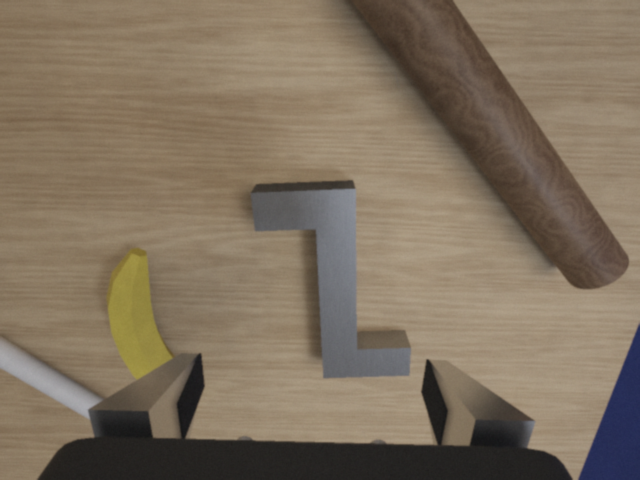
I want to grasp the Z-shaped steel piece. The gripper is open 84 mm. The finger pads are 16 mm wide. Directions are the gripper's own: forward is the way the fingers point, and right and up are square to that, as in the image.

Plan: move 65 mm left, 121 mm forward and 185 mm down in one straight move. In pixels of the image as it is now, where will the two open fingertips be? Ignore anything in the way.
[183, 445] and [283, 448]

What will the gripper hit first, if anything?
The table

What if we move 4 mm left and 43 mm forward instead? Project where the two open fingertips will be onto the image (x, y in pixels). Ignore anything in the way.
[218, 308] and [393, 313]

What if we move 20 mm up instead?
[198, 326] and [430, 332]

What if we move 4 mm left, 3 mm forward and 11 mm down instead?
[197, 387] and [408, 393]

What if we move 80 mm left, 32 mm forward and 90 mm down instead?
[84, 459] and [240, 463]

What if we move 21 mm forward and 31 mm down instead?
[221, 393] and [404, 398]

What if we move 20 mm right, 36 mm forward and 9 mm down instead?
[267, 333] and [444, 338]

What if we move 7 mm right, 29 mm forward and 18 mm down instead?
[237, 358] and [417, 363]

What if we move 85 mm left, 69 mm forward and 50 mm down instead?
[97, 355] and [241, 358]
